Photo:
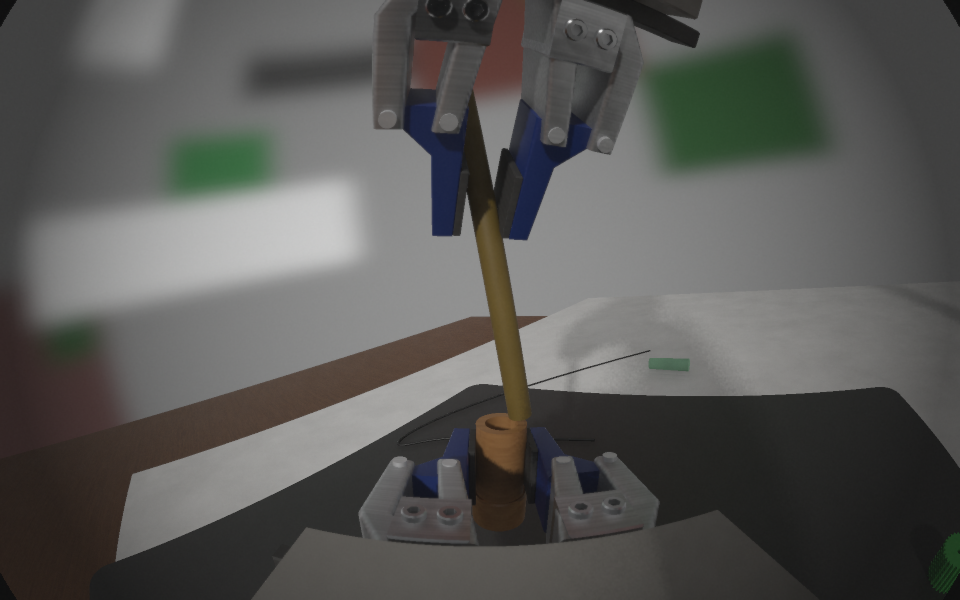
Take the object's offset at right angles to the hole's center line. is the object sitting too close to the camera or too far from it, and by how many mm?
too far from the camera, 3 mm
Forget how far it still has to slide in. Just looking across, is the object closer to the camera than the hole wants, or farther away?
farther away
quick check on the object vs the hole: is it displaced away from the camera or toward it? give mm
away from the camera, 3 mm
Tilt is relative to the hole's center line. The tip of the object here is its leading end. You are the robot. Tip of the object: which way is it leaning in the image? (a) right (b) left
a
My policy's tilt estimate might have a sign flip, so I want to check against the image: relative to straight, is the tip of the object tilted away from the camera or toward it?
The tip is tilted away from the camera.
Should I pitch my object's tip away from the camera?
No.
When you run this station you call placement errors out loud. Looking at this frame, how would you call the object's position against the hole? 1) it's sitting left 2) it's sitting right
2
